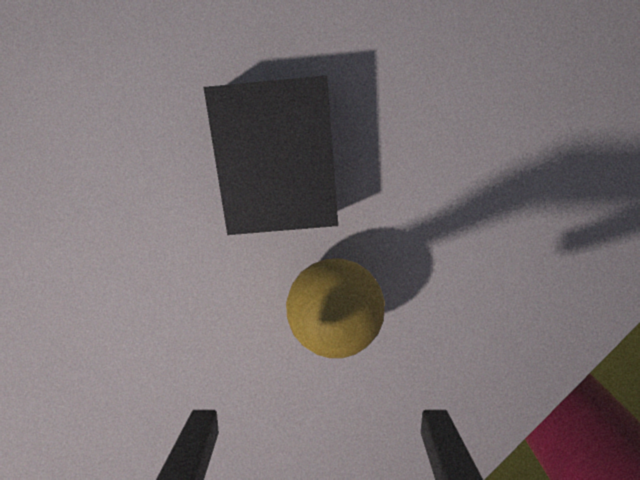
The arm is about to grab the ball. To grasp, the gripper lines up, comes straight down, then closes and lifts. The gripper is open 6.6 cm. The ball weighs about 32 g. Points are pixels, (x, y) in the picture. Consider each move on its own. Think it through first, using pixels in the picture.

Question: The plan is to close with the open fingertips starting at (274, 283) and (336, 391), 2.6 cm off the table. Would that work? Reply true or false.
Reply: Way in: clear.
The fingers overlap it by 1.6 cm from their tips.
They only catch its edge, so the first finger pushes it aside.
Answer: false

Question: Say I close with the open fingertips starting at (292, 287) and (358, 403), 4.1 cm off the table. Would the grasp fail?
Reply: Way in: clear.
The fingers overlap it by 0.5 cm from their tips.
They meet a corner or a slope.
That's too steep for friction to hold.
Answer: Yes

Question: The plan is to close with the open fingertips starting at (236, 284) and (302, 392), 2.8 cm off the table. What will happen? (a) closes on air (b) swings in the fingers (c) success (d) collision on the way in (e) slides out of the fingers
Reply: Way in: clear.
Between the pads: nothing. They close 0.7 cm to the side of it.
Answer: a

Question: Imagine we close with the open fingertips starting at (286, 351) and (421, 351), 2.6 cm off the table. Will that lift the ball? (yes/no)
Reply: Way in: clear.
The fingers overlap it by 1.3 cm from their tips.
They only catch its edge, so the first finger pushes it aside.
Answer: no
